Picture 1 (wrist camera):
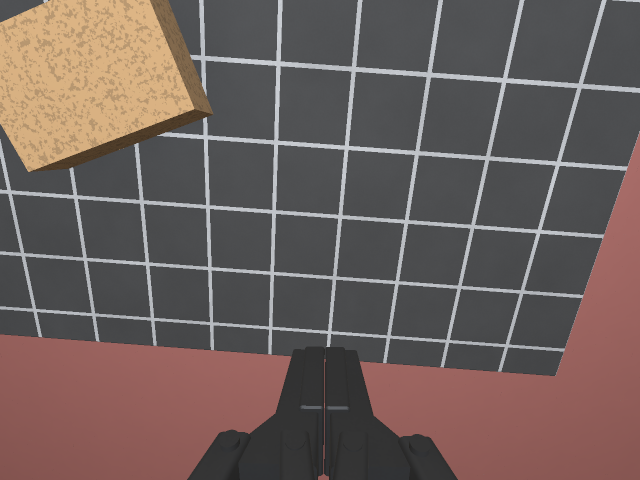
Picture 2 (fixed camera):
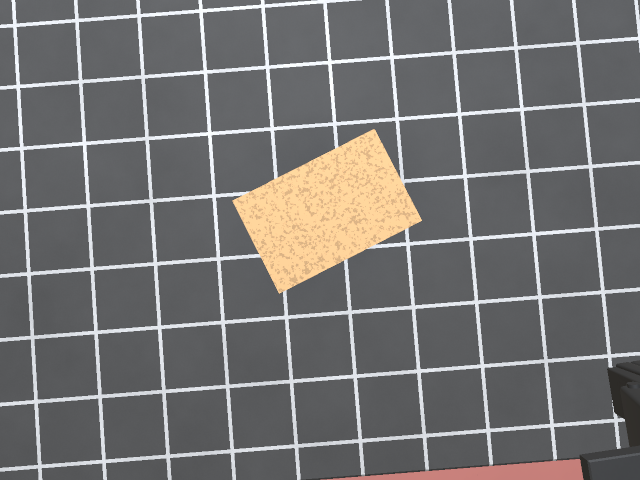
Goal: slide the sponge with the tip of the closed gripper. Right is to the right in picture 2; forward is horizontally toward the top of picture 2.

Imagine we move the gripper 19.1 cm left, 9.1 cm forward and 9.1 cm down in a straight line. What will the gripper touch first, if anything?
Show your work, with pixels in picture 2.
Path of the gripper's tip: (633, 387) to (256, 214)
Height above the table: 11.1 cm to 2.0 cm
After 20.8 cm, a finger hits the sponge at (289, 207).
Answer: The sponge
